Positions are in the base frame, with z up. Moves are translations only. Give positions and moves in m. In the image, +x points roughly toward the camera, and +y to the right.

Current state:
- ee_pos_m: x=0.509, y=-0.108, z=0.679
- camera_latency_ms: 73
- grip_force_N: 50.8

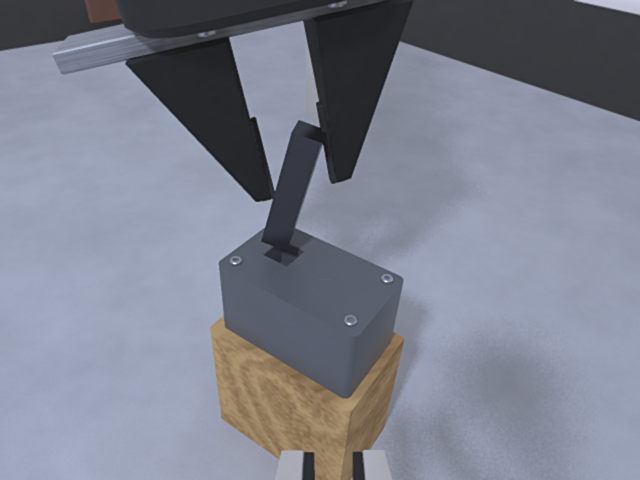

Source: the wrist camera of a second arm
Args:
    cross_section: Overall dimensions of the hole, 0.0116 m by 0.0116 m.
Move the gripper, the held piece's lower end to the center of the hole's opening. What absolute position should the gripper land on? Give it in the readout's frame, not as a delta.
x=0.509, y=-0.105, z=0.672
